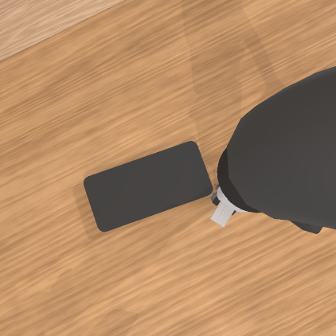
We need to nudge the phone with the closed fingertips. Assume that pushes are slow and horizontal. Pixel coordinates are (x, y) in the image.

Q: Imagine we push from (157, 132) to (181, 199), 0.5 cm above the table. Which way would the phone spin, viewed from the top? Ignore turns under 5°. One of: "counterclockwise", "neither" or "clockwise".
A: clockwise

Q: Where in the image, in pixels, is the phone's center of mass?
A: (148, 186)
